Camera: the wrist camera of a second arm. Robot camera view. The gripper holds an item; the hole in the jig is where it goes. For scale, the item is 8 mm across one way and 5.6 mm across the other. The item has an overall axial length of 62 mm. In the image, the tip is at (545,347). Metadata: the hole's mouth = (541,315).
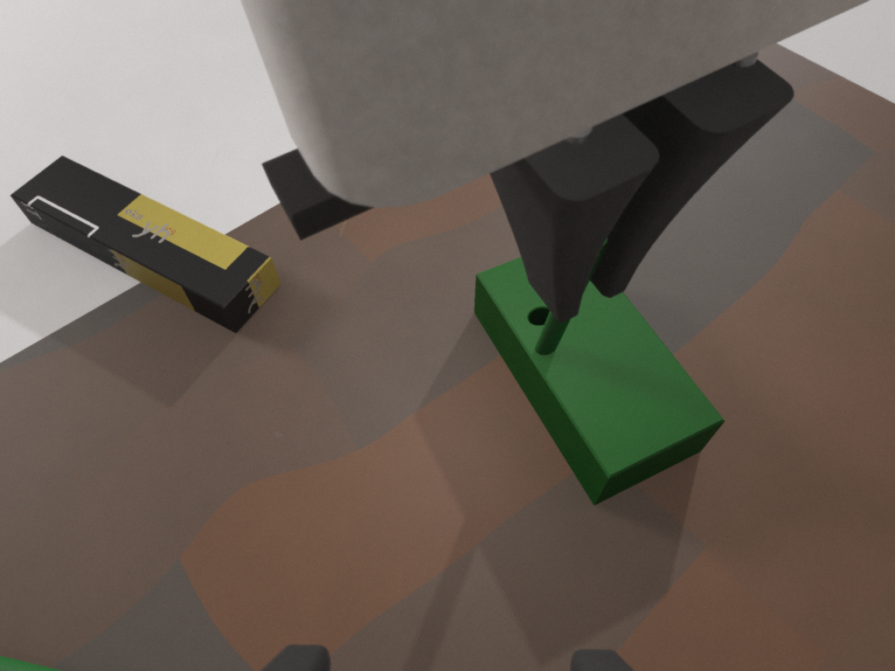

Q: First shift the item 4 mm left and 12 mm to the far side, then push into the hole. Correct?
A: No. Swing the item's upper end 5 degrees left and 6 degrees to the far side, pivoting on its tip. Turn it 2 degrees clockwise, as seen from its upper end. Then make that move, and push it straight in.
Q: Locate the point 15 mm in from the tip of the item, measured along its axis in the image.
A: (555,326)
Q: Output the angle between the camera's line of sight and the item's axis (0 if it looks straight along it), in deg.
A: 28 degrees
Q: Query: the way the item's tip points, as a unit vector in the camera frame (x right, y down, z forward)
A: [-0.06, 0.44, 0.90]
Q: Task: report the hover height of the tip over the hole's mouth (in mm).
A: 0 mm
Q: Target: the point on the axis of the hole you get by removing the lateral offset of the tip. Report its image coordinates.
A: (541,315)
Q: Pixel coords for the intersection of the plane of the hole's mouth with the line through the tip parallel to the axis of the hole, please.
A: (545,348)
